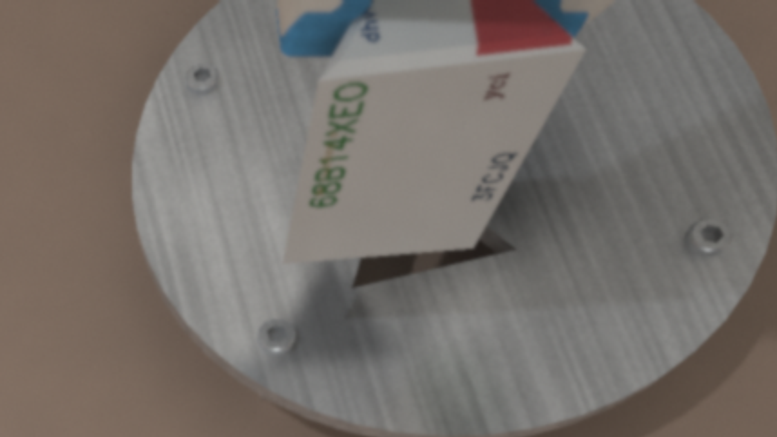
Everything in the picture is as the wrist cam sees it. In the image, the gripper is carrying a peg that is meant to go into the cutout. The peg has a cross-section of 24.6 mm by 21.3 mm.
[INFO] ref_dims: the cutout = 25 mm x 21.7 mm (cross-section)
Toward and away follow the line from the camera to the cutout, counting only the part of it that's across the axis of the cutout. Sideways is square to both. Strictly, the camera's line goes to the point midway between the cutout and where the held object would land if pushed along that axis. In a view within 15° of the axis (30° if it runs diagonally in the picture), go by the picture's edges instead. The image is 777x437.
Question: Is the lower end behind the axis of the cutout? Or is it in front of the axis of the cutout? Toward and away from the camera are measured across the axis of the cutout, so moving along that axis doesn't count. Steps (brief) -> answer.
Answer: Lower end at [369, 215], cutout at [419, 230]
Gap along the axis ≈ 16.6 mm
Pushed straight in, it lands at [348, 276]
Its miss has a component of 63.9 px toward the viewer
Scale that way ≈ 5.73 px/mm
Offset = 63.9 / 5.73 = 11.2 mm
=> In front

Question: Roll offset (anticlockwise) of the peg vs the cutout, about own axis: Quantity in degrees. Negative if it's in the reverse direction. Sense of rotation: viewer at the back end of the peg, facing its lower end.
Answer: -10

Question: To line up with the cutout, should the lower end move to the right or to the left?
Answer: Right

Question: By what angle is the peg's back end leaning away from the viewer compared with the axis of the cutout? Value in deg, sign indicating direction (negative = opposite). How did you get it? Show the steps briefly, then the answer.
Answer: Lower end at [369, 215]
30 mm back along its center line: [423, 54]
If it were straight, that would be at [423, 54]
The difference has a component of 0.0 px away from the viewer
At about 8.0 px/mm, that's 0.0 / 8.0 = 0.0 mm
Its back end leans asin(0.0 / 30) = 0° that way
=> 0
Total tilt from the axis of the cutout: 0 degrees
